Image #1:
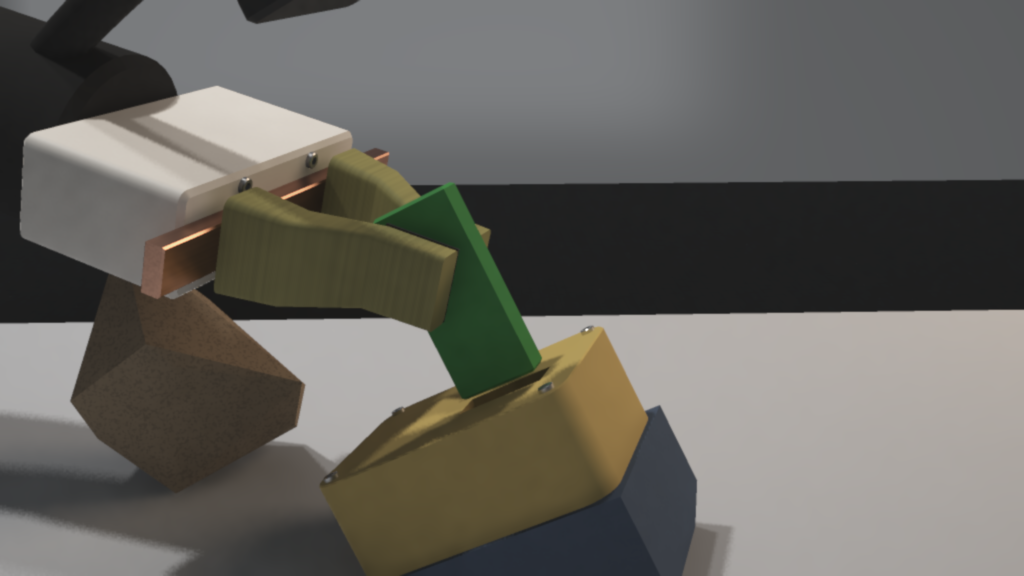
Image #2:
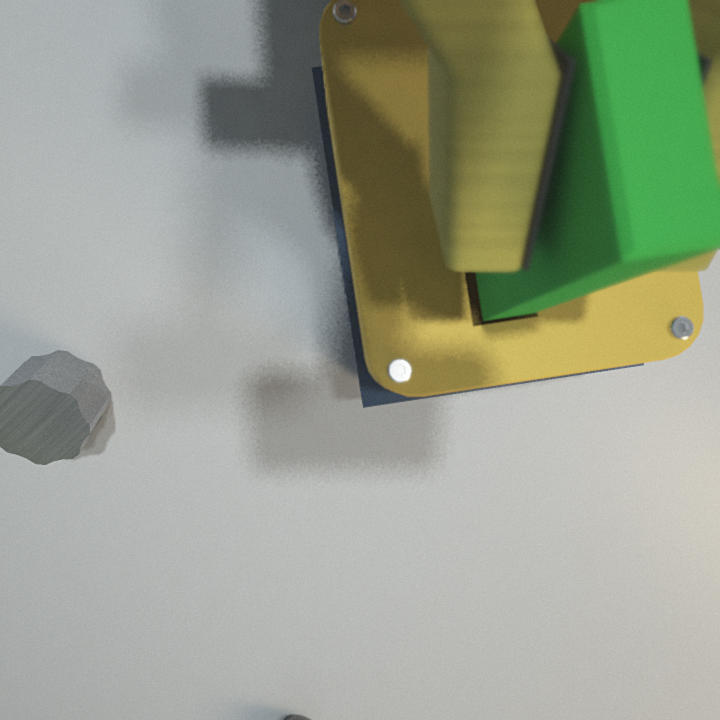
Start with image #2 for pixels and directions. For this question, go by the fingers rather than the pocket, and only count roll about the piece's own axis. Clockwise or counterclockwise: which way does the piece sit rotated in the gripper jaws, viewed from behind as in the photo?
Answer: Counterclockwise

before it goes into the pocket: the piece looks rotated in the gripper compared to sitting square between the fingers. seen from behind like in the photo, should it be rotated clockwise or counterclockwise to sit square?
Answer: clockwise

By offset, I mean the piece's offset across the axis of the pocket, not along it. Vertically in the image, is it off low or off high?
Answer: Low
